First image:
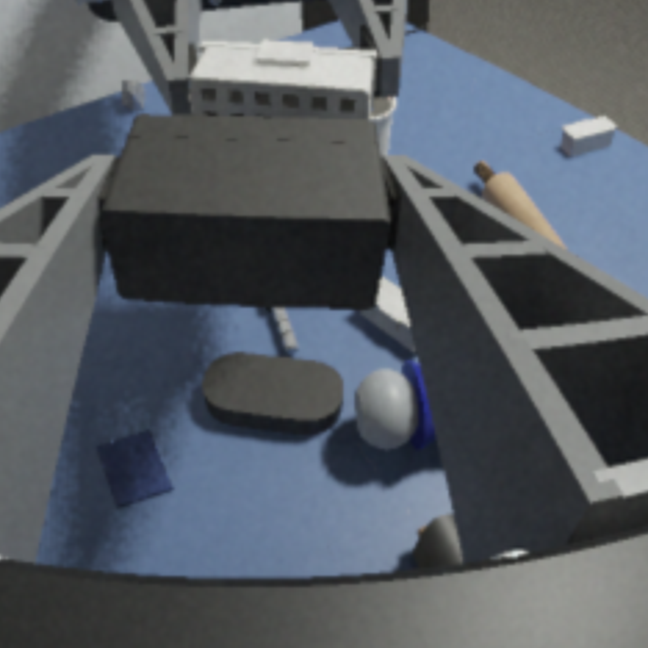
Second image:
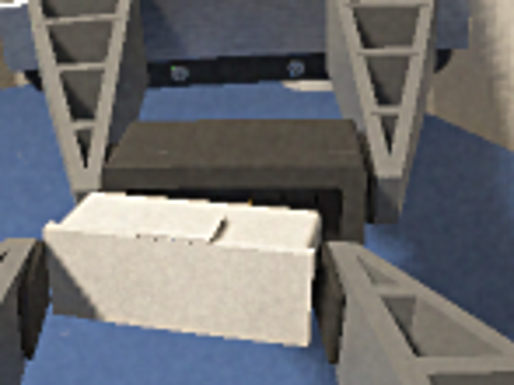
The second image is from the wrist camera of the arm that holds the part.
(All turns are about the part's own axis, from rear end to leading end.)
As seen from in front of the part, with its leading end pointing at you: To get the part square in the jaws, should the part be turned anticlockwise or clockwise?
anticlockwise
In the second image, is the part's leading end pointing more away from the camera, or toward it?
away
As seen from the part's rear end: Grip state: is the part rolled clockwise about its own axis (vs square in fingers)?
no
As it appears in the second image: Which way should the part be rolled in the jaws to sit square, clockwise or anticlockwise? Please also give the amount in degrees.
2° clockwise
